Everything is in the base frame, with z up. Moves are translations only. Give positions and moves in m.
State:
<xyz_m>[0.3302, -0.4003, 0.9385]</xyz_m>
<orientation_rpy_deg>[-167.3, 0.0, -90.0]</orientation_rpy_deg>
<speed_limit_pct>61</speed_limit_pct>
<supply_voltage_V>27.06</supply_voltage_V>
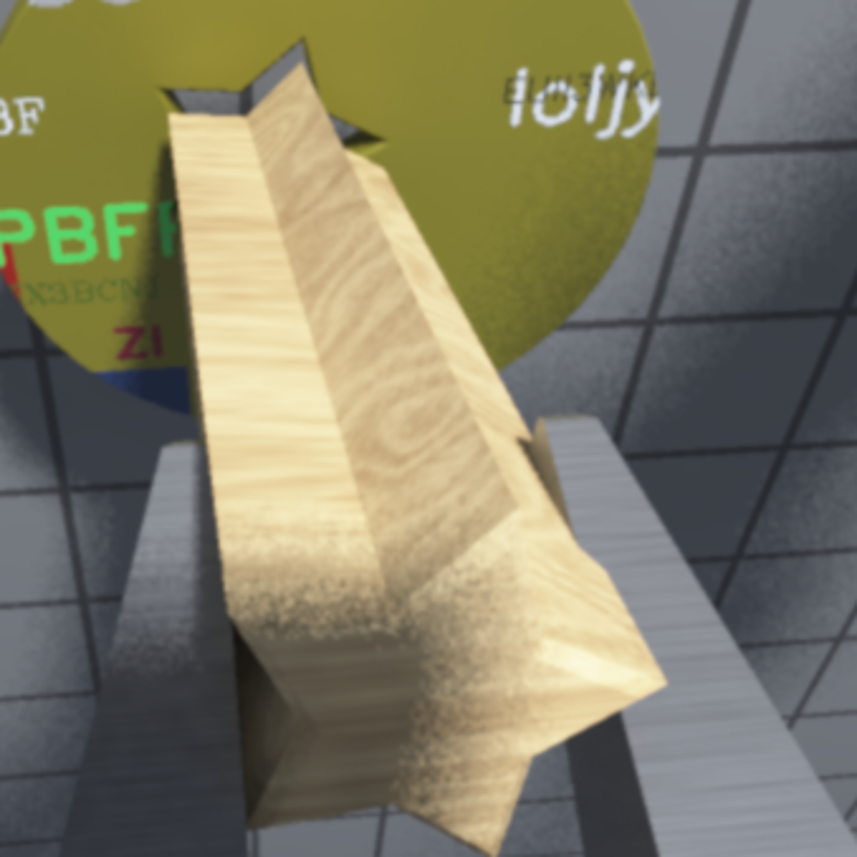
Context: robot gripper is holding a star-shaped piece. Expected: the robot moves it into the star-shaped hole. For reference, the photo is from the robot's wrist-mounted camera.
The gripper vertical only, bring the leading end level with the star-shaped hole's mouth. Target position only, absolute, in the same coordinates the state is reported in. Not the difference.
[0.3302, -0.4003, 0.9329]

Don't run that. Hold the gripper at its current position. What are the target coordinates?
[0.3302, -0.4003, 0.9385]
